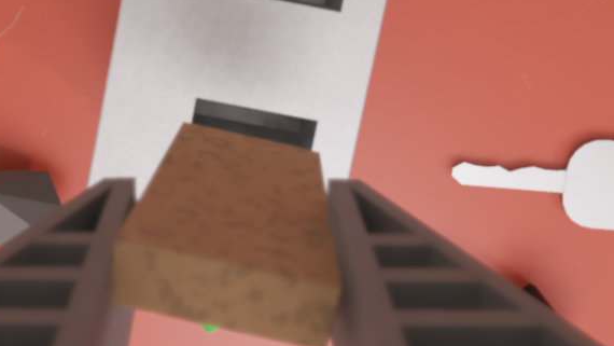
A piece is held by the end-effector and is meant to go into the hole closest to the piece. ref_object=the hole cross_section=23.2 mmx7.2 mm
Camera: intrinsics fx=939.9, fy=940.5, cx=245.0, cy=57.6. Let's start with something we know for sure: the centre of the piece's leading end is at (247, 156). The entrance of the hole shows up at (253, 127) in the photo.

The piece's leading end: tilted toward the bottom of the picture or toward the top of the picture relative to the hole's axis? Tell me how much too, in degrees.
0°
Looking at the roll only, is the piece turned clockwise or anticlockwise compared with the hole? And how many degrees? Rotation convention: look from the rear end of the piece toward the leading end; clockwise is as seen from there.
1° clockwise
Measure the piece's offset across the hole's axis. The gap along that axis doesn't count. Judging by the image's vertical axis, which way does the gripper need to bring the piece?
Up
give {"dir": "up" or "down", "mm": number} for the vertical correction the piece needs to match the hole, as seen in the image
{"dir": "up", "mm": 0.9}
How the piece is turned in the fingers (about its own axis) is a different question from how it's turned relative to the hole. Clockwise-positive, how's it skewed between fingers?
+12°
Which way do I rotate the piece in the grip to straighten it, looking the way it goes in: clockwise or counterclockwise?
counterclockwise
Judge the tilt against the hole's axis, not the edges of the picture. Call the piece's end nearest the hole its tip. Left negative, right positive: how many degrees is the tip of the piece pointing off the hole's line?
5°
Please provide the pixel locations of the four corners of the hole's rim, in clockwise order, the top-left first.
(195, 97), (318, 120), (310, 158), (188, 135)
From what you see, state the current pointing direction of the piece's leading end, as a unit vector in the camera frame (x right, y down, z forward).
[0.04, -0.12, 0.99]
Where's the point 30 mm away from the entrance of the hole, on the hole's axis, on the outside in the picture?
(263, 164)
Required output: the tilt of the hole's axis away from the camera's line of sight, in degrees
11
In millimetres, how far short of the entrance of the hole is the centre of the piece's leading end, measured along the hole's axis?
Unclear when looking along the axis: roughly 11 to 30 mm. A side view would help.
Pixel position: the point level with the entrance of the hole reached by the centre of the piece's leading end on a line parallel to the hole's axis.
(242, 132)
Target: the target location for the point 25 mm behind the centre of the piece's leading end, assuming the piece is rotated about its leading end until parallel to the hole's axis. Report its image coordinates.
(254, 196)
